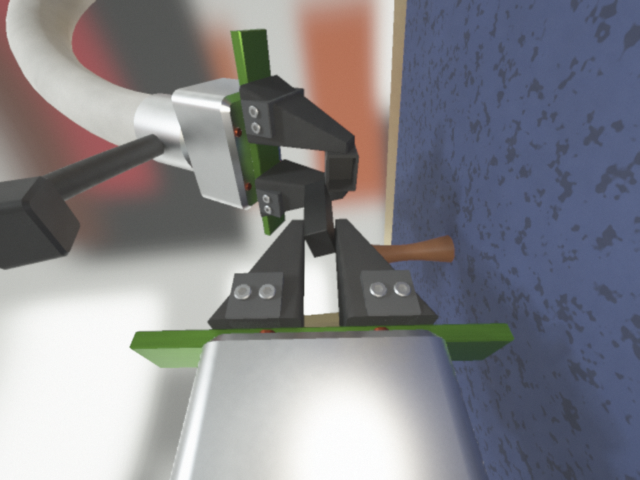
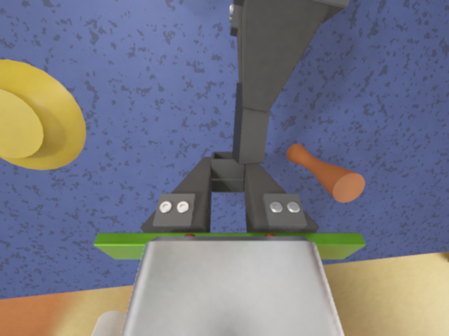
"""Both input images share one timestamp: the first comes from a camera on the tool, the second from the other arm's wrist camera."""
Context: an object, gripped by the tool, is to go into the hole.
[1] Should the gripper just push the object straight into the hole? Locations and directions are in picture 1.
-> No. Swing the object's tail end 2 degrees toward the camera, pivoting on its tip. Turn it 18 degrees clockwise, as seen from its tail end. Shift the object 14.1 mm right and 9.8 mm toward the camera. Then slide it straight in.

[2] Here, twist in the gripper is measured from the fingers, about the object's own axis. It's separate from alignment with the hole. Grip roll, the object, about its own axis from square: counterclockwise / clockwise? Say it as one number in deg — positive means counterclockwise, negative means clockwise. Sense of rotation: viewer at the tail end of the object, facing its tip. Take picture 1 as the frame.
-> +18
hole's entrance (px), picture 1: (341, 174)
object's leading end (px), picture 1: (318, 193)
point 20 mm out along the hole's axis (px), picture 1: (345, 192)
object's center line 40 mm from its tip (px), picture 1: (320, 240)
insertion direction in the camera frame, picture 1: [-0.02, -0.64, 0.76]
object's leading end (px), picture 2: (247, 160)
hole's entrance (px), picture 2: (228, 155)
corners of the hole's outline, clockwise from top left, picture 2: (214, 152), (241, 152), (243, 158), (213, 158)
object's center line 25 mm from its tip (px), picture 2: (251, 118)
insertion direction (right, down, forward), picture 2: [0.00, 0.93, 0.37]
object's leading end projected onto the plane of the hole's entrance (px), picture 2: (247, 162)
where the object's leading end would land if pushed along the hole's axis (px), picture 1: (318, 192)

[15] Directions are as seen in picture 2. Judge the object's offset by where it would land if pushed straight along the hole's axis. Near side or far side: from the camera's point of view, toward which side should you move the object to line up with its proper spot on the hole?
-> Far side

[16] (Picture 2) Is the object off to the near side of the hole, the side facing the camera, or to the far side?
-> near
